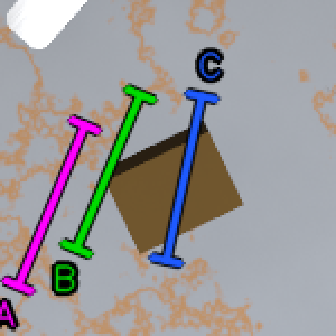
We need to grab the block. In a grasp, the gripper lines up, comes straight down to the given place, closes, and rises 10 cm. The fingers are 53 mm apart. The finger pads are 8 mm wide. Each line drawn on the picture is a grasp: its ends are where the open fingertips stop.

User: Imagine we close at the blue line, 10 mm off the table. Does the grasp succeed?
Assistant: Yes.
